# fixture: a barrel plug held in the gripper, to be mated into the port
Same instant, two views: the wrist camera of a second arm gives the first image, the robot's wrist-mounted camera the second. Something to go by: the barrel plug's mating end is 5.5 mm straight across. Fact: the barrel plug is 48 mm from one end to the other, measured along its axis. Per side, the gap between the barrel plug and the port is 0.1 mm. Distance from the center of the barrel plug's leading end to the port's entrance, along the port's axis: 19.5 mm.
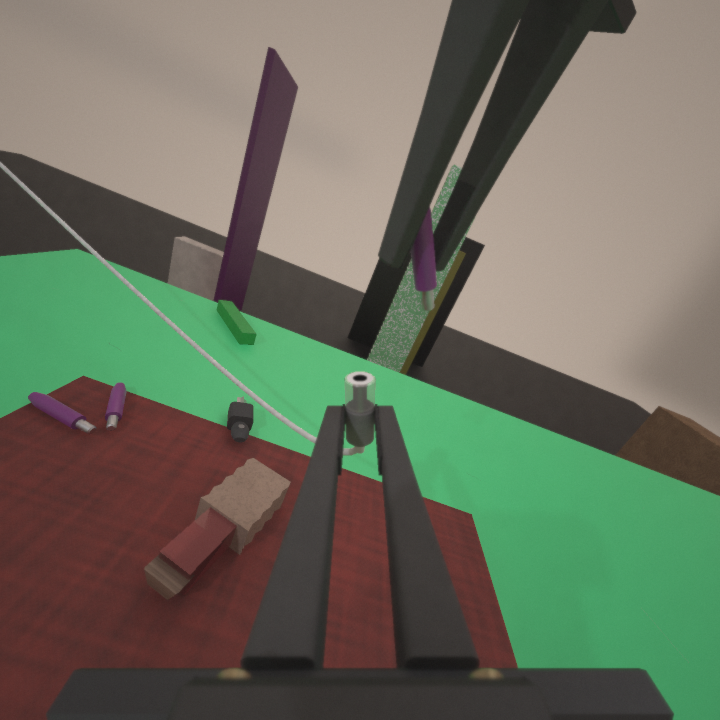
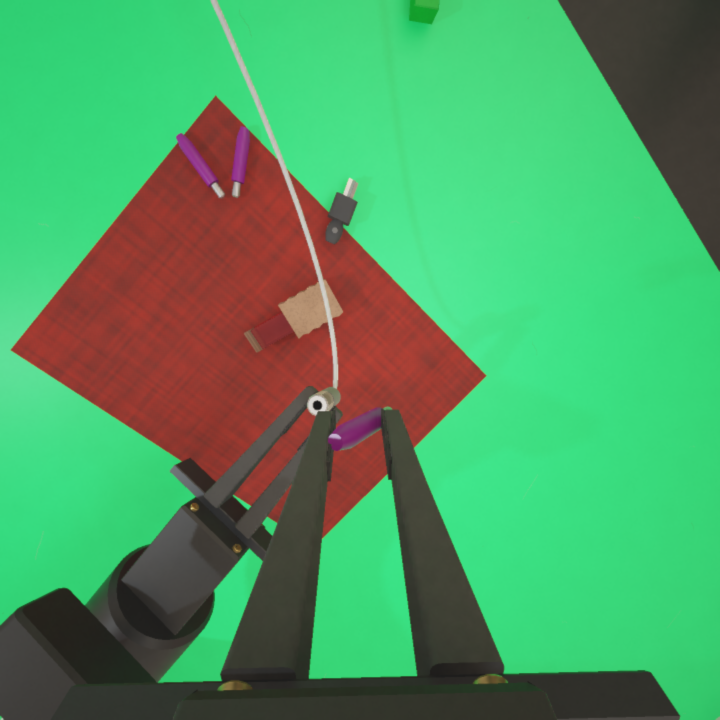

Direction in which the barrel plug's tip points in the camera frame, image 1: [0.21, 0.77, 0.61]
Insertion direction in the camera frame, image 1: [0.00, 0.90, 0.44]
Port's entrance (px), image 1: x=360, y=378
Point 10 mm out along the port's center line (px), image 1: x=360, y=355
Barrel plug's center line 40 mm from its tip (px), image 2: x=346, y=436
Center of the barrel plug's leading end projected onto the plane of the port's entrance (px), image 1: x=424, y=349
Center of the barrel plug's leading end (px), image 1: x=428, y=308
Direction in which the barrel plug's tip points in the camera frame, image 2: [0.46, -0.08, 0.89]
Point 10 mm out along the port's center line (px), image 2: x=311, y=409
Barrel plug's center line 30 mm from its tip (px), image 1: x=421, y=241
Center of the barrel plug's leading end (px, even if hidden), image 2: x=388, y=412

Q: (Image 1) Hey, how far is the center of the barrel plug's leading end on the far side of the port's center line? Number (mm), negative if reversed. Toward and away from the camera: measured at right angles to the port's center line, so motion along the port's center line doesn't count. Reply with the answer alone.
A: 30.7

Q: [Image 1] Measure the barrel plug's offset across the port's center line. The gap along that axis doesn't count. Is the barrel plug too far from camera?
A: Yes
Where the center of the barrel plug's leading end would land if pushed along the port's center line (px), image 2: x=392, y=404

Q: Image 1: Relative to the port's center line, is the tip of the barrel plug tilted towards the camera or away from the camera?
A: Away

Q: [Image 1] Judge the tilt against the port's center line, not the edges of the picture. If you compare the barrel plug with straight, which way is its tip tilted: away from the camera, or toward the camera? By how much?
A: Away from the camera, 14 degrees
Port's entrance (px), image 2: x=317, y=405
